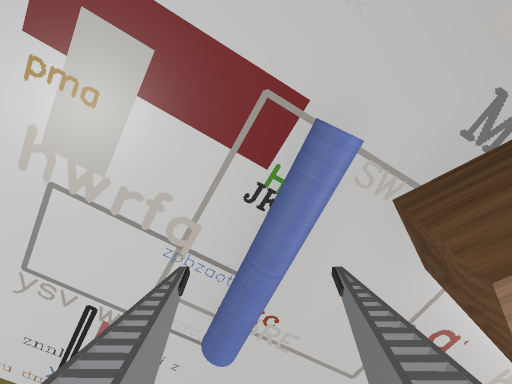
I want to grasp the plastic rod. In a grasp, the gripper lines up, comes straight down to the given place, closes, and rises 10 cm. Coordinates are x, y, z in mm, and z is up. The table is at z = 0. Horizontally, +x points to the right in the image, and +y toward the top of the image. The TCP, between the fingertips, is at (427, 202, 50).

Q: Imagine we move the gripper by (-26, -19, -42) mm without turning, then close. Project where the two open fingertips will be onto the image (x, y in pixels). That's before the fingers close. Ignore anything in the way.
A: (168, 253) and (273, 253)

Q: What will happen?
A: A finger hits the plastic rod on the way in.

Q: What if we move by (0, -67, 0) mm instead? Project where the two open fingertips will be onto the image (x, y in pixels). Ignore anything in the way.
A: (200, 368) and (319, 369)
